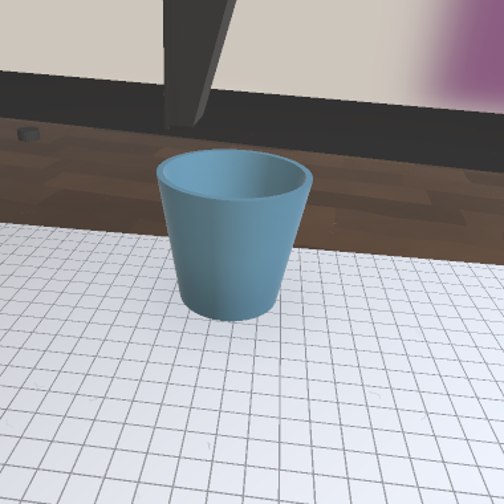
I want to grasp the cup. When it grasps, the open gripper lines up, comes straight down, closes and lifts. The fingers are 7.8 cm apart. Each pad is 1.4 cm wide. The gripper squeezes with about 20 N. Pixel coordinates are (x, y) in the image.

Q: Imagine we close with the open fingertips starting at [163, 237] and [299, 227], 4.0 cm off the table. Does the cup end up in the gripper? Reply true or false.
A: false
